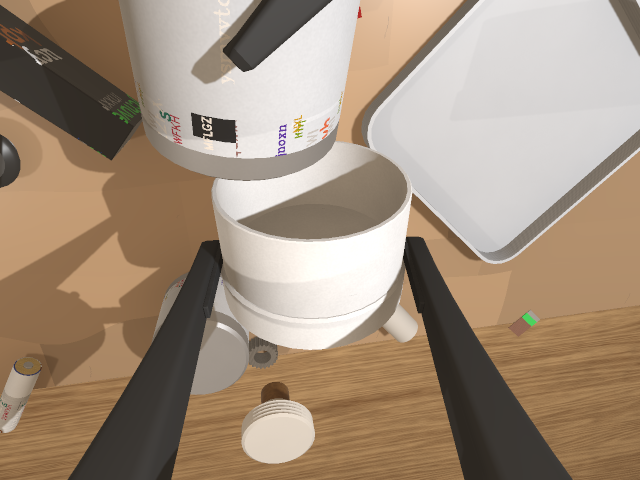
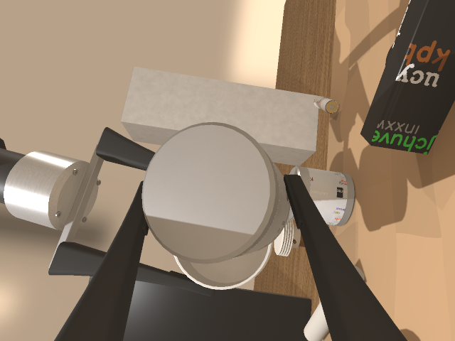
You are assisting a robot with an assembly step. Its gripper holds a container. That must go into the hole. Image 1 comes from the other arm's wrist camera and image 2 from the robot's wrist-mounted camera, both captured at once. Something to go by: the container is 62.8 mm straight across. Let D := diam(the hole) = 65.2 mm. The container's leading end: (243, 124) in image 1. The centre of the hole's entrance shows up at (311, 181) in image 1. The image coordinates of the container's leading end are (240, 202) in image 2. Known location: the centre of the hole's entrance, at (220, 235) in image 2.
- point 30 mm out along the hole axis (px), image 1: (310, 95)
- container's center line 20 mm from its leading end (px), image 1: (243, 66)
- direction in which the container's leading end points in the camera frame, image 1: [-0.12, 0.68, 0.73]
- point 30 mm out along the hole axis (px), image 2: (214, 232)
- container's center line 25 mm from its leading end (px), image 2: (228, 198)
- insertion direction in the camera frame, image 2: [0.11, 0.26, 0.96]
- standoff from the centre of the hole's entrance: 17.4 mm
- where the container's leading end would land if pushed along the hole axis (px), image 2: (241, 206)
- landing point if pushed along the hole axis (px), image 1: (249, 170)
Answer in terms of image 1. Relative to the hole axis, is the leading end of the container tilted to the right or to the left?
left
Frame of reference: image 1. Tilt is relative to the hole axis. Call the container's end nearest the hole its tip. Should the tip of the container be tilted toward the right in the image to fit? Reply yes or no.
yes
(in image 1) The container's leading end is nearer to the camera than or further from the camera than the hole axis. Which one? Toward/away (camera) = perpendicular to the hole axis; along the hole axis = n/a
further
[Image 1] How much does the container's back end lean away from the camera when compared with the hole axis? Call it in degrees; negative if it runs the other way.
-10.0
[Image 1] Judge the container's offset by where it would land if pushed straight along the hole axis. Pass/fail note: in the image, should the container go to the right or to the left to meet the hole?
To the right
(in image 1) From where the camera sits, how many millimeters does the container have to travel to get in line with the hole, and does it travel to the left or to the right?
21.7 mm, to the right
